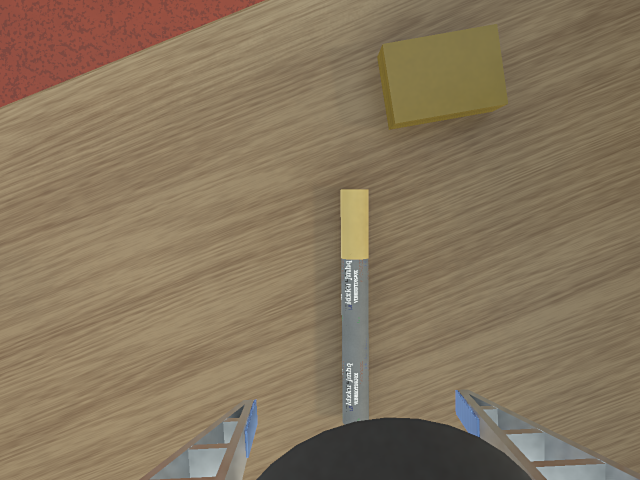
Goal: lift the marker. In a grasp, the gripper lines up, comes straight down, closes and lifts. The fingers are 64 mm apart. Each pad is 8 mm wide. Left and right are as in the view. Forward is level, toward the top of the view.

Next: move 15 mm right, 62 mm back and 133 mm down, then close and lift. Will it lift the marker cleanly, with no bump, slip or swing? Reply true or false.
true

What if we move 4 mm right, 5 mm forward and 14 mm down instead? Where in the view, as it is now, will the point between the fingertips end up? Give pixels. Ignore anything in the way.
(363, 374)

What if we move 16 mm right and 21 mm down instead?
(394, 382)

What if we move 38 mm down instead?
(348, 366)

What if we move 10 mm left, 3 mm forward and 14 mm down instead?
(325, 382)

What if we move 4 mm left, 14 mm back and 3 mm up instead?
(345, 453)

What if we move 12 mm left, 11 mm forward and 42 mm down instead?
(318, 337)

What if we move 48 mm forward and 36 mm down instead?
(349, 246)
